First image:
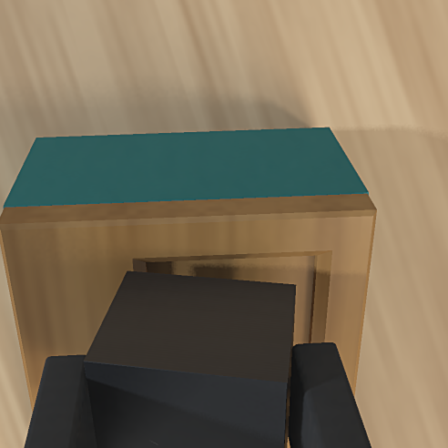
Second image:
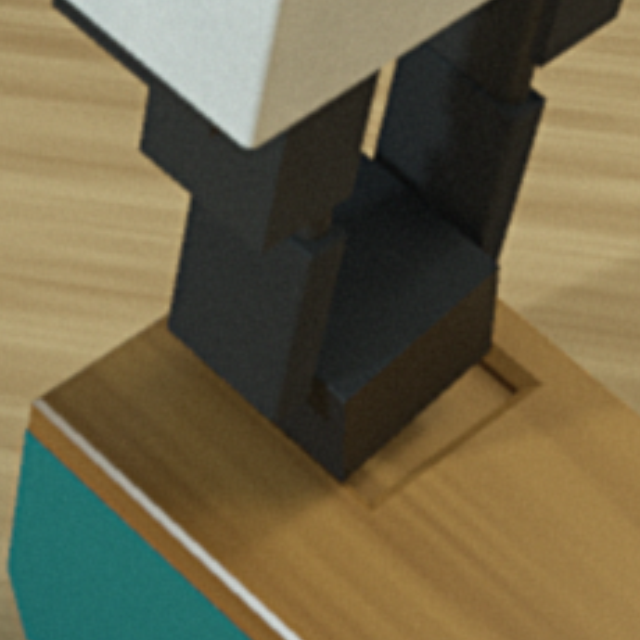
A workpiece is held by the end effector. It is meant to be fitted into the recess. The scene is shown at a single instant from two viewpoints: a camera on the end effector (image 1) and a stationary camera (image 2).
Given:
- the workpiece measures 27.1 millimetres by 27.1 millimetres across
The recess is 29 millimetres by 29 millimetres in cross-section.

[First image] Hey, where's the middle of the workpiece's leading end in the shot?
(211, 343)
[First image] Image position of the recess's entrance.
(232, 333)
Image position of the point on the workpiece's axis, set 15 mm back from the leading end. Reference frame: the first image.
(195, 410)
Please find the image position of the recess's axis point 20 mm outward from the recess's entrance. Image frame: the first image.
(244, 420)
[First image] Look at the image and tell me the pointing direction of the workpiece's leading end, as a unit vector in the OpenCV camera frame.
[0.18, -0.48, 0.86]
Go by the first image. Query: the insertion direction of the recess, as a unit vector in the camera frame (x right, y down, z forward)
[-0.04, -0.46, 0.89]
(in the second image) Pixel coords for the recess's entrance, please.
(368, 367)
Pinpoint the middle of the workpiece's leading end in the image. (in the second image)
(342, 350)
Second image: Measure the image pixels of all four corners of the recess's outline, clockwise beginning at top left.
(212, 353), (366, 249), (522, 382), (370, 494)
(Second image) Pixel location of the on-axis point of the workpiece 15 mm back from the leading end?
(344, 291)
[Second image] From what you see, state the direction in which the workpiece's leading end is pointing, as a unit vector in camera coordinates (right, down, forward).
[-0.04, 0.54, 0.84]
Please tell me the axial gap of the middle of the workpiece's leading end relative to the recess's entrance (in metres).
0.005
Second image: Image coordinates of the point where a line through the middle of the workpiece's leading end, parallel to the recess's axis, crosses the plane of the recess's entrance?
(337, 373)
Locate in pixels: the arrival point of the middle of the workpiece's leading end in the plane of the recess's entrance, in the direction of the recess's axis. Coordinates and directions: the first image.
(210, 325)
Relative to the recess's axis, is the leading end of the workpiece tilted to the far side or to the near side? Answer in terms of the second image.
far side
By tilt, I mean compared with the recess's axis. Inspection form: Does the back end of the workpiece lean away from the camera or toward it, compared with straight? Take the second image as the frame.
The back end leans 11° toward the camera.
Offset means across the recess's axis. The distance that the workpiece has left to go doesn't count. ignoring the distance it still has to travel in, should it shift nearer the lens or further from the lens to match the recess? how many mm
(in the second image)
further from the lens, 2 mm
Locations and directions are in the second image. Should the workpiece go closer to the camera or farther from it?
Farther
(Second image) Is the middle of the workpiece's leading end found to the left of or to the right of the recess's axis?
left
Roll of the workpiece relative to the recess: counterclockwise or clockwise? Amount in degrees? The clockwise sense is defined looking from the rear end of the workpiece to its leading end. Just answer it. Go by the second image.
1° counterclockwise
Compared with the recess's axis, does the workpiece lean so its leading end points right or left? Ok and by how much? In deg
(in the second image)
6° right
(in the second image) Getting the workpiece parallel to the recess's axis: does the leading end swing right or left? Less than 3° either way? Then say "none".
left
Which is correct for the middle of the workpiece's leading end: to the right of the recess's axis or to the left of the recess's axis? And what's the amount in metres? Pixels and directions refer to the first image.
0.004 m left
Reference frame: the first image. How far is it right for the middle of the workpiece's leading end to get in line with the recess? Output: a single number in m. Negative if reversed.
0.004
